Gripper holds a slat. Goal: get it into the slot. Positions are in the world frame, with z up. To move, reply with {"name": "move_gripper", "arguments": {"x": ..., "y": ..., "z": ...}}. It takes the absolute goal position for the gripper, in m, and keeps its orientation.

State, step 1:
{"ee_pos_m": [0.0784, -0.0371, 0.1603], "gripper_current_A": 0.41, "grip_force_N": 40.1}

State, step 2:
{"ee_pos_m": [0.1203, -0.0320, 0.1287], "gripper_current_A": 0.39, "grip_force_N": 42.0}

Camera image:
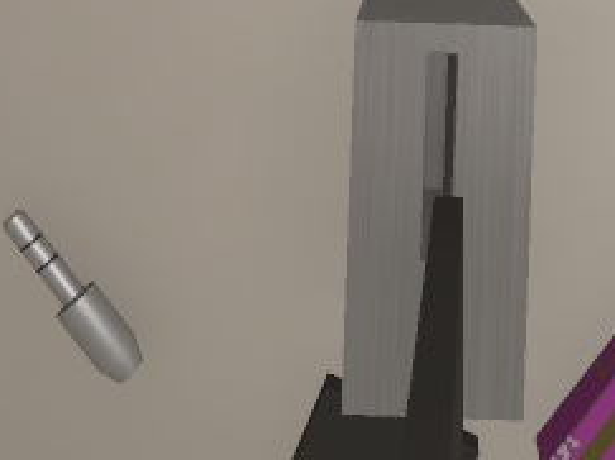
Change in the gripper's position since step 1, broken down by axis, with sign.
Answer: [0.0419, 0.0051, -0.0316]
